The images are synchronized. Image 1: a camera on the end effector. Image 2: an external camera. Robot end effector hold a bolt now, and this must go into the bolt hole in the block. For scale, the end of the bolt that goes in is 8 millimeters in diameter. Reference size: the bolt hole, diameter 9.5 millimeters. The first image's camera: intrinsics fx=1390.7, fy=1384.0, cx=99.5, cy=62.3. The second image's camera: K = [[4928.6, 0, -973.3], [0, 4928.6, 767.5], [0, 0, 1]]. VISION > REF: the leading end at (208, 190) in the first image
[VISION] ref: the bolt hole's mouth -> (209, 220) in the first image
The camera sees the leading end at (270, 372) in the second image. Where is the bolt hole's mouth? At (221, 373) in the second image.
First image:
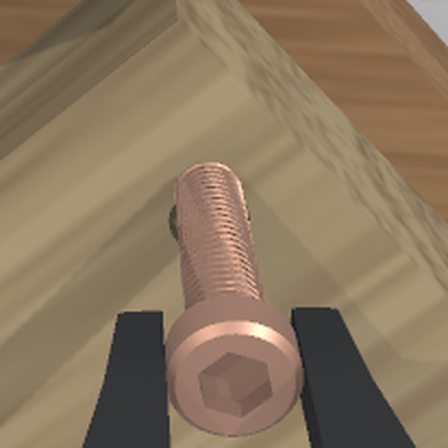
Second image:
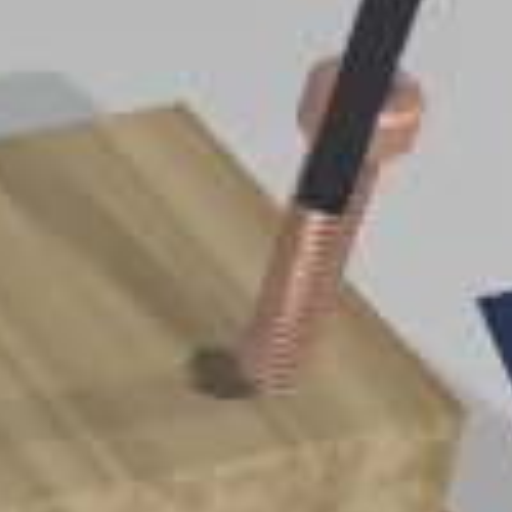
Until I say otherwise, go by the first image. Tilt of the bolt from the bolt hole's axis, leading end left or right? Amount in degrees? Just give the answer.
left, 1 deg

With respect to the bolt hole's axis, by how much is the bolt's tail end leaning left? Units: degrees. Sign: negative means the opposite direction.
-1

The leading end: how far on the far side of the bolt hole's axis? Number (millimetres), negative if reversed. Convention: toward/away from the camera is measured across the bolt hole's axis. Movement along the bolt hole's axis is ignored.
-5.0

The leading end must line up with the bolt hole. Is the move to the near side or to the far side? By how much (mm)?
far side, 5.0 mm

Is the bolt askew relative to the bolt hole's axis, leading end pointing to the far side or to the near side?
far side

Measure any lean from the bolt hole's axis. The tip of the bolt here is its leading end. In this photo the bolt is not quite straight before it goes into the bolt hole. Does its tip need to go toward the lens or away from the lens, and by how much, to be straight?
Toward the lens, 5°
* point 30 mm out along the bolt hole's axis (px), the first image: (227, 390)
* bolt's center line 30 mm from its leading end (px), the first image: (228, 334)
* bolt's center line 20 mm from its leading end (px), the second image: (320, 225)
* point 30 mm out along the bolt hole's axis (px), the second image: (270, 143)
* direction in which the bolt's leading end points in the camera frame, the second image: [-0.10, 0.73, 0.68]
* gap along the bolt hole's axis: 1.4 mm
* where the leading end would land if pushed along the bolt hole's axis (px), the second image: (267, 382)
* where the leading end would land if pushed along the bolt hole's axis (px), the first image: (207, 184)
